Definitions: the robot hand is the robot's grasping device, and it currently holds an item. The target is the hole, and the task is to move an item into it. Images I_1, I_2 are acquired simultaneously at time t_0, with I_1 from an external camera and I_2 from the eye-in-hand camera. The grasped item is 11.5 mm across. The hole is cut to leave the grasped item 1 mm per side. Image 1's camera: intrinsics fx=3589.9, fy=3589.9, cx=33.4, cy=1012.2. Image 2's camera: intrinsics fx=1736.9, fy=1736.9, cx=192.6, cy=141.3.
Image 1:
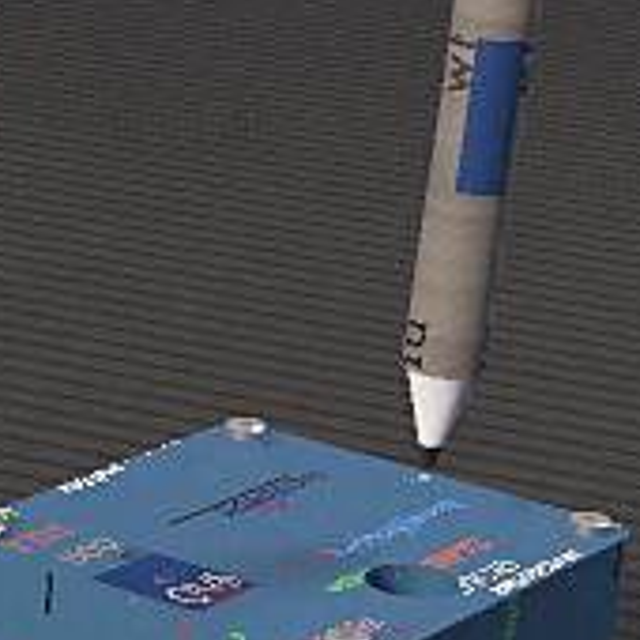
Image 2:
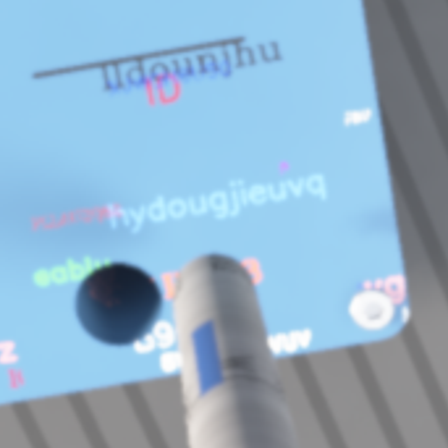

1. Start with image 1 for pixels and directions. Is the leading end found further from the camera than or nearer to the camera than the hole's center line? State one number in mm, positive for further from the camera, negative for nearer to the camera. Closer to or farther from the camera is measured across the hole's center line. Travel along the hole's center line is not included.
17
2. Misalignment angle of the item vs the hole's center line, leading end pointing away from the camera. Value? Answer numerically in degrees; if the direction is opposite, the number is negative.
-2
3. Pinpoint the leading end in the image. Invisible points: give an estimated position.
(427, 467)
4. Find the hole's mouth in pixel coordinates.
(413, 581)
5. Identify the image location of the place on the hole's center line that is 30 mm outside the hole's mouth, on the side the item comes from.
(437, 370)
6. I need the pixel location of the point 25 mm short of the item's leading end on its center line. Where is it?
(453, 293)
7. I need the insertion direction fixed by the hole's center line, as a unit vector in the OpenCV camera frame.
[-0.06, 0.89, 0.45]
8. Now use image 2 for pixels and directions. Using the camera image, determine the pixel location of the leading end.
(207, 261)
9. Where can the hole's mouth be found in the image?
(119, 304)
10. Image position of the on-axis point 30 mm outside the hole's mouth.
(110, 378)
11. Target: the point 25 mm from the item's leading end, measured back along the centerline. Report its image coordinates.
(219, 320)
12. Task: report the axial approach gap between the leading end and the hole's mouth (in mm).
11
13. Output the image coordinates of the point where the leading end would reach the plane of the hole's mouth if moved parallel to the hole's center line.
(206, 238)
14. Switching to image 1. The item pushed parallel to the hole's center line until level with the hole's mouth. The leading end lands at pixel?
(418, 541)
